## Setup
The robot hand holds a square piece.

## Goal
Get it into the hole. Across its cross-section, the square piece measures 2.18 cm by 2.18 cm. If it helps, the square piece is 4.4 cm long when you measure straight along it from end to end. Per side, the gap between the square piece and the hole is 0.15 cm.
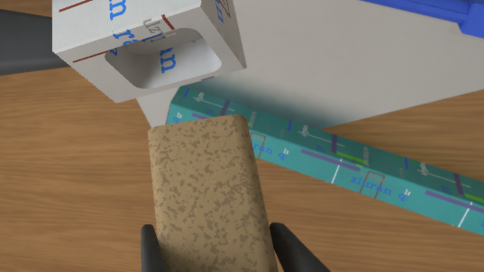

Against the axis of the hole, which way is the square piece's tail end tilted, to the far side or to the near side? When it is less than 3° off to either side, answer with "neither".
neither
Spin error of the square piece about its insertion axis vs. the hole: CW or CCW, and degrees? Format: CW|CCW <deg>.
CW 12
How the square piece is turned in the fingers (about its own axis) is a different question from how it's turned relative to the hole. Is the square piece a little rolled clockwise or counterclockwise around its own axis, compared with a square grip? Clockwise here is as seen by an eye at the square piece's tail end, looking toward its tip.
counterclockwise
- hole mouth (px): (163, 61)
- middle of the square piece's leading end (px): (201, 140)
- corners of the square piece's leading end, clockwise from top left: (144, 128), (245, 112), (253, 151), (164, 163)
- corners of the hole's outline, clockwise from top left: (98, 53), (192, 23), (226, 68), (140, 91)
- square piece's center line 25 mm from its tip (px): (218, 252)
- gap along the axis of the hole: 22.2 mm
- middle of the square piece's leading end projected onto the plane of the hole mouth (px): (189, 57)
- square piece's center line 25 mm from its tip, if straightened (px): (218, 253)
